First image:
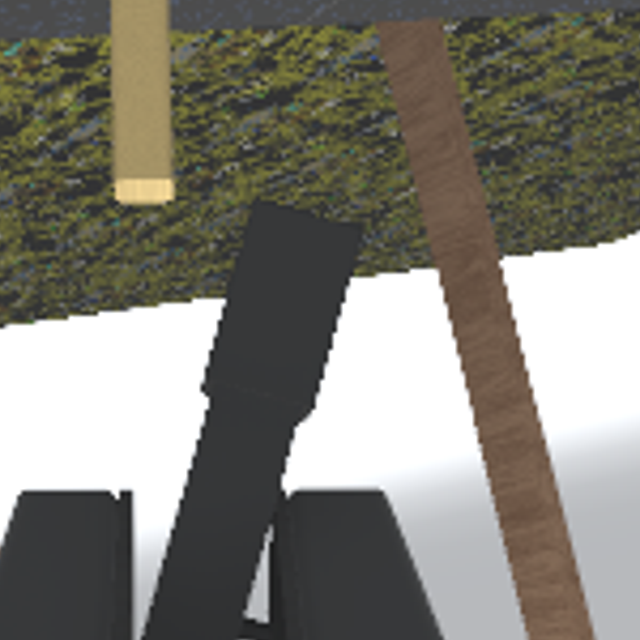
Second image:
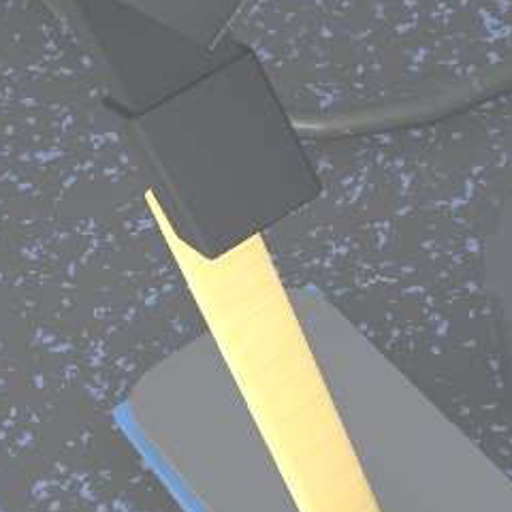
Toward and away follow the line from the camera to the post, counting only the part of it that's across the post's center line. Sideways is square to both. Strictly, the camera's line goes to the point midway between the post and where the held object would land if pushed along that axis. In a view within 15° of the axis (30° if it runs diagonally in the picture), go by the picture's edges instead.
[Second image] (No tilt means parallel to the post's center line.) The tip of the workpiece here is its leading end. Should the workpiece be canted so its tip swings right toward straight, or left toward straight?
Left
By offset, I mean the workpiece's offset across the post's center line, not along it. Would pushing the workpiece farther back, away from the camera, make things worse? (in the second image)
No
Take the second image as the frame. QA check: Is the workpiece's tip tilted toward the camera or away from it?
The tip is tilted 17° toward the camera.
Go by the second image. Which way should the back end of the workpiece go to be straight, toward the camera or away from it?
Toward the camera, by 17°.
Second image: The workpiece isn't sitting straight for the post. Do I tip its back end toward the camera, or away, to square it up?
Toward
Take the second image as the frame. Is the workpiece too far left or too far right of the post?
right
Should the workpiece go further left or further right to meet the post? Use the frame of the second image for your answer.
left
